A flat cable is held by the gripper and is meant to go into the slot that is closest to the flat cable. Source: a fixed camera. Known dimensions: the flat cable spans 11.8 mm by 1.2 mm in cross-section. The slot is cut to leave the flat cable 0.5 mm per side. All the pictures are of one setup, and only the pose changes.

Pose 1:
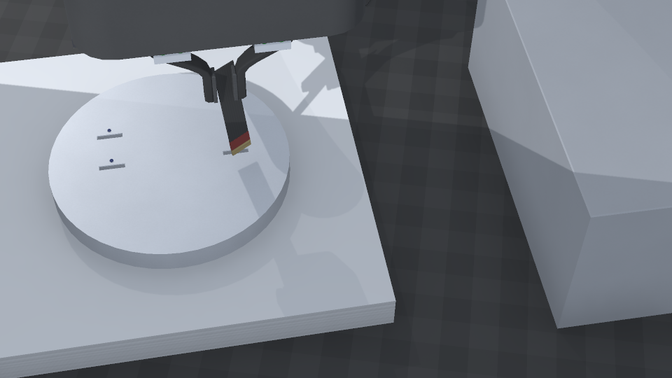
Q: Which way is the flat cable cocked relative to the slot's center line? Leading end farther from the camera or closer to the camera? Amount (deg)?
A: closer, 2°
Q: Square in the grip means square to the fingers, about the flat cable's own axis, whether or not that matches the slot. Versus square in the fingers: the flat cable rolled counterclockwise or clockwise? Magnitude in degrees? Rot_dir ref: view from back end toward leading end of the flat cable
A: counterclockwise, 29°
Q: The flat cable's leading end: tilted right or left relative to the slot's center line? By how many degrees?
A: right, 6°
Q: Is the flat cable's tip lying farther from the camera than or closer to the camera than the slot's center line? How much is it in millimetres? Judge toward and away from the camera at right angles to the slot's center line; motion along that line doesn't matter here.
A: closer, 4 mm
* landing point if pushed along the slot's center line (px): (242, 156)

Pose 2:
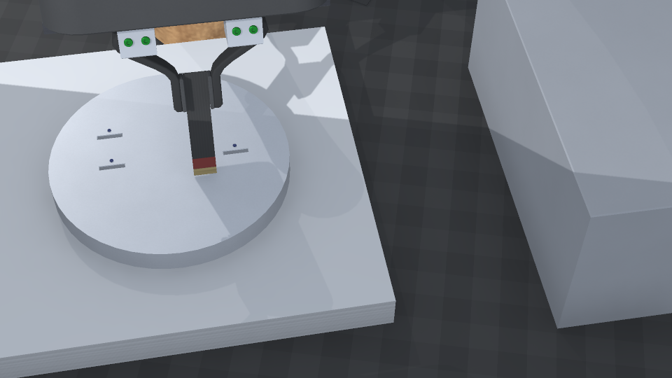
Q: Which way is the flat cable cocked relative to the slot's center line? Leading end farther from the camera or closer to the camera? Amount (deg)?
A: closer, 16°
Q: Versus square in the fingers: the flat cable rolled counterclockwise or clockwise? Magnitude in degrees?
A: 0°
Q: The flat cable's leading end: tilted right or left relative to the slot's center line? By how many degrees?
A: 0°
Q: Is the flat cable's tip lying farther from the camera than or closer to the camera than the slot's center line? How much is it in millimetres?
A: closer, 14 mm
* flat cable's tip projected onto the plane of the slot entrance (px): (205, 174)

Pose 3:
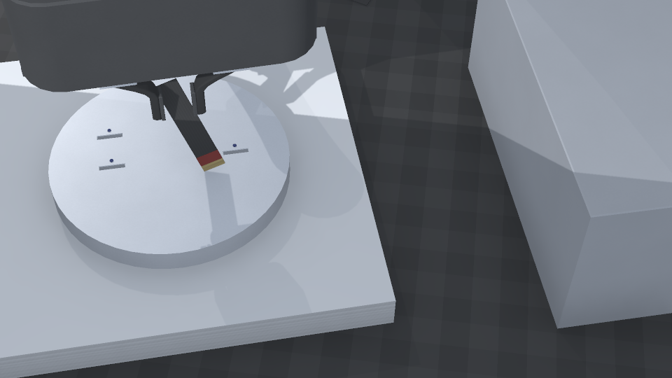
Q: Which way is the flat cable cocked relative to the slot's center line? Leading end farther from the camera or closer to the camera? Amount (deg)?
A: closer, 8°
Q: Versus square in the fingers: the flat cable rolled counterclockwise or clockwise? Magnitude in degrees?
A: clockwise, 2°
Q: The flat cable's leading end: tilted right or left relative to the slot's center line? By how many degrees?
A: right, 20°
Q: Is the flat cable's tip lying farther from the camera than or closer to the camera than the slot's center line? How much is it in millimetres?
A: closer, 11 mm
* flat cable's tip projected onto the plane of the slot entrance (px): (214, 169)

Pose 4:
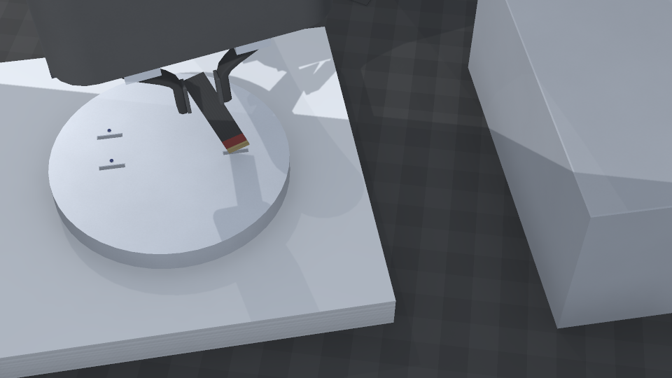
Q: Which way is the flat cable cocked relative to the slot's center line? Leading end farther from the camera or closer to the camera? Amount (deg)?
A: farther, 2°
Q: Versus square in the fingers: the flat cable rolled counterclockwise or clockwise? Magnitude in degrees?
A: clockwise, 5°
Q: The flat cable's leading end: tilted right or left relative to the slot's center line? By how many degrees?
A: right, 20°
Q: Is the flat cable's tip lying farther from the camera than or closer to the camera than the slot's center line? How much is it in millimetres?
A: 0 mm
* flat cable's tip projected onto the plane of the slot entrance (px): (239, 151)

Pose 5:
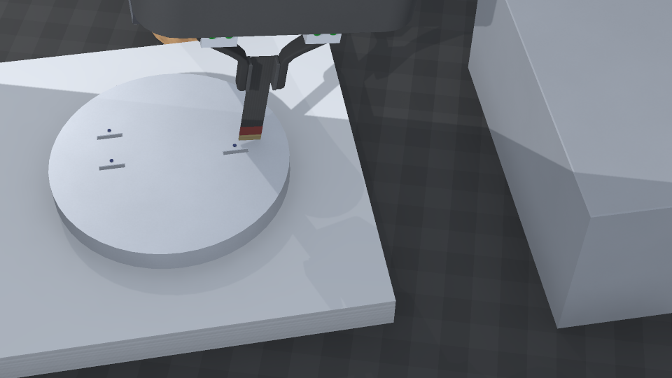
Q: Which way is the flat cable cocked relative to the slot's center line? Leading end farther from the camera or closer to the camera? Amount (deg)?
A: closer, 1°
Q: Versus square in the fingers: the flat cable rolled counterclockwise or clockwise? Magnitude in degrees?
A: 0°
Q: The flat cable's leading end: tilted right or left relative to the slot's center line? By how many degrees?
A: left, 9°
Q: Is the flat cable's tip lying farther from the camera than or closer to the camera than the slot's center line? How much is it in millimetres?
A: farther, 7 mm
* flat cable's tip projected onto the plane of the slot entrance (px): (249, 140)
